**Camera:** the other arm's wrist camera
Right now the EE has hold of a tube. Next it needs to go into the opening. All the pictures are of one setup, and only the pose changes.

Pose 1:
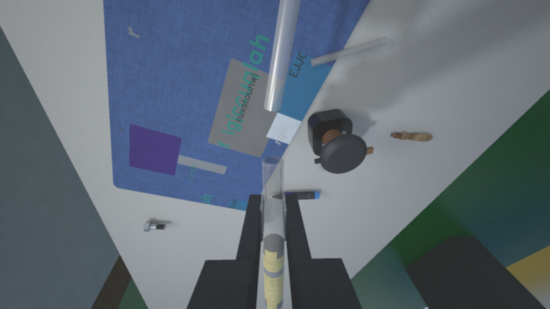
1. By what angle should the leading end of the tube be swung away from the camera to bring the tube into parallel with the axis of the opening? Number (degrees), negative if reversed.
-1

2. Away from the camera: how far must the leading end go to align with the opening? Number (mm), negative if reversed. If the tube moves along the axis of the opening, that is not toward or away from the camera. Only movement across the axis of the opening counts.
-5.6

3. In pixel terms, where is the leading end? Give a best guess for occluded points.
(271, 109)

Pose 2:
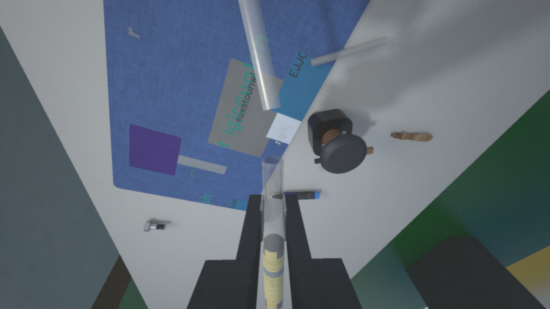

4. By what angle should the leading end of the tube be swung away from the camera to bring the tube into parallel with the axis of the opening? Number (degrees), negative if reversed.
12

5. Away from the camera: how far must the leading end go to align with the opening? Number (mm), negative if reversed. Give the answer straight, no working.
4.2

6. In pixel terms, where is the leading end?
(272, 108)
